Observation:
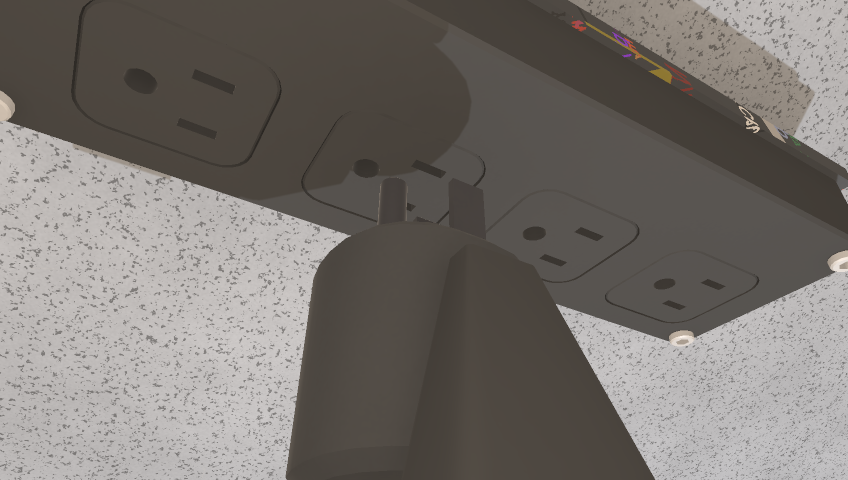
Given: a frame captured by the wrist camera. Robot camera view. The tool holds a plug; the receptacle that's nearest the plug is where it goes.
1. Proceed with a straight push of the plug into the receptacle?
No. Move the plug 6.1 mm left and 9.7 mm away from the camera. Then push it straight in.
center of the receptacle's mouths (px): [391, 178]
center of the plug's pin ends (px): [422, 195]
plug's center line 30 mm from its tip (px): [420, 347]
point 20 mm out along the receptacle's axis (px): [387, 259]
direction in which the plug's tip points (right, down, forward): [0.01, -0.82, 0.58]
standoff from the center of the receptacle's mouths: 12.3 mm
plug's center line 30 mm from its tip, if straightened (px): [420, 347]
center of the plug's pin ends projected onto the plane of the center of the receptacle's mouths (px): [423, 146]
